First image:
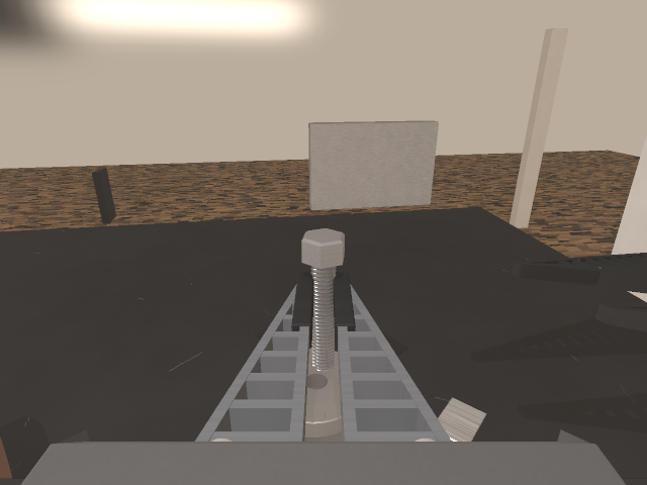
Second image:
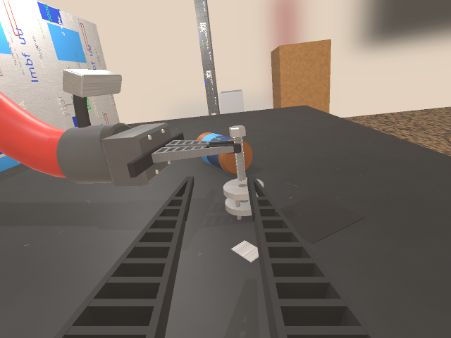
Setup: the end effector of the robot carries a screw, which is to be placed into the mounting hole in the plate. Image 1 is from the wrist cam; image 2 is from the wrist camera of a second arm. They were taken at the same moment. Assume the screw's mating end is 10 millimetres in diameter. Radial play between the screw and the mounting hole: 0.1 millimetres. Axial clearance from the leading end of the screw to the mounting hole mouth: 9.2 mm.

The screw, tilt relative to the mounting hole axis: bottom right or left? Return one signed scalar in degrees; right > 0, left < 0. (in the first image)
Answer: -0.1

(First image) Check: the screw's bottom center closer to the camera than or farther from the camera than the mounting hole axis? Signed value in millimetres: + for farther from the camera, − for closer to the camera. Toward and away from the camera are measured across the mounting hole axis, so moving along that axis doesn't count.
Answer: 0.0

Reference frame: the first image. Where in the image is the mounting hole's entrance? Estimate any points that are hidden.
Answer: (316, 381)

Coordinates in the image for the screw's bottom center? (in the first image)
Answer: (323, 364)

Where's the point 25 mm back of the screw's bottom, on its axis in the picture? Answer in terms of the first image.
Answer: (323, 315)

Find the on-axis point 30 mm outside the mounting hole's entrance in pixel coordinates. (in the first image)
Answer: (315, 324)

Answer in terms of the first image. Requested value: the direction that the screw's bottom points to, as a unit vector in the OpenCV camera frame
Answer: [0.00, 0.93, 0.38]

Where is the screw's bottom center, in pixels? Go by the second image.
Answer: (241, 179)

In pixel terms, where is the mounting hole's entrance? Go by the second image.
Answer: (242, 185)

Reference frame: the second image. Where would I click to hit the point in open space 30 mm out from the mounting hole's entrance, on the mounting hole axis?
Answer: (240, 161)

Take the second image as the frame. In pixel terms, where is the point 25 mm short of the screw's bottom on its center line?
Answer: (239, 158)

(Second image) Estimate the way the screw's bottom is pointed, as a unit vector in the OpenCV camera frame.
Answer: [0.11, 0.94, 0.32]

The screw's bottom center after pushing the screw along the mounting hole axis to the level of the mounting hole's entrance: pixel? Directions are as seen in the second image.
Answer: (242, 186)

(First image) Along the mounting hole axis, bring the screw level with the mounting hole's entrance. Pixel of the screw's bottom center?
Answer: (323, 381)
